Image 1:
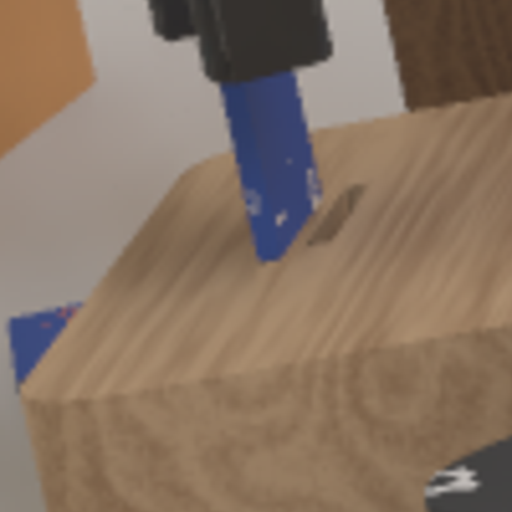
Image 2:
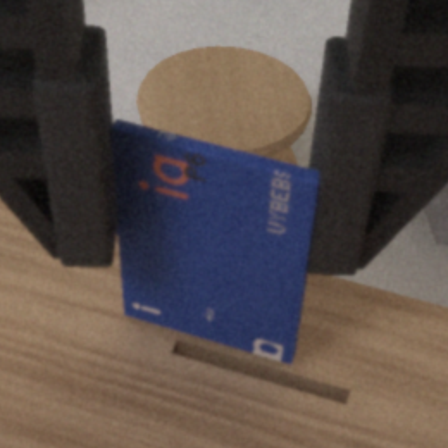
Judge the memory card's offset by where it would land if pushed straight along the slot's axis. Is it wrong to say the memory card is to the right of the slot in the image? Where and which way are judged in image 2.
Yes
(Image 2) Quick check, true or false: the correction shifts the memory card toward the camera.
True
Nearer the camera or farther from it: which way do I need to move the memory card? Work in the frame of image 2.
Nearer the camera.
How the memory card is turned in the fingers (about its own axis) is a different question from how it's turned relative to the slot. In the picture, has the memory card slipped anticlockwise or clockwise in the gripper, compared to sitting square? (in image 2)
clockwise
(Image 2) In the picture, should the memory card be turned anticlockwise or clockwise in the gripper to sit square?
anticlockwise
